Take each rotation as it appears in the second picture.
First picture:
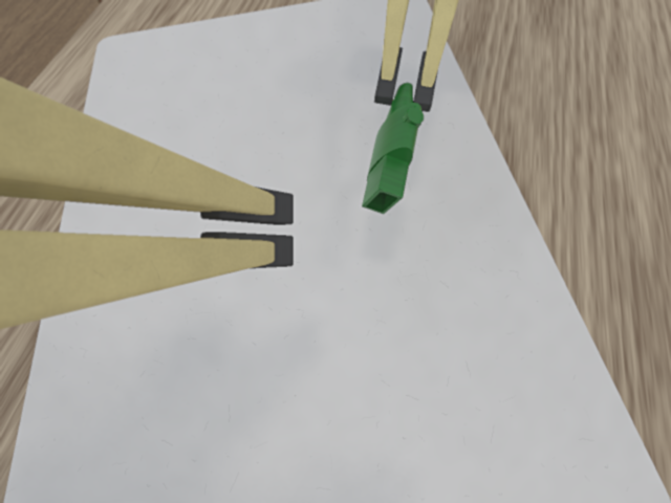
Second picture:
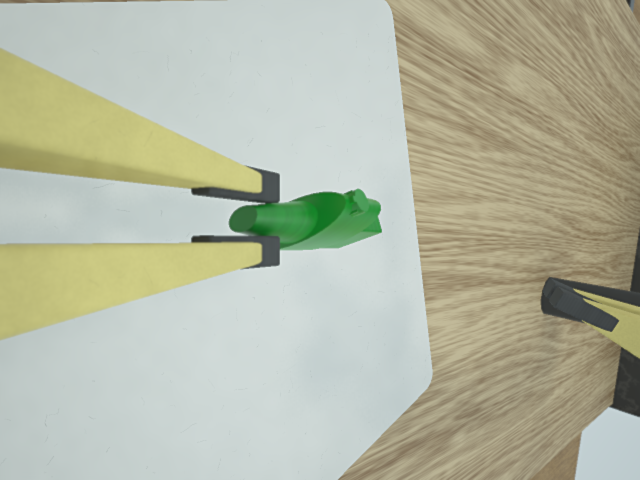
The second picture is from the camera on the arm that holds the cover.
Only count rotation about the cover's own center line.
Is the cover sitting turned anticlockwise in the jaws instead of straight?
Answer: yes
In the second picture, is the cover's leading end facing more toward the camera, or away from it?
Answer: away
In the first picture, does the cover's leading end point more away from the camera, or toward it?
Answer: toward
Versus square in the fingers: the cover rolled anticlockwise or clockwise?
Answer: anticlockwise
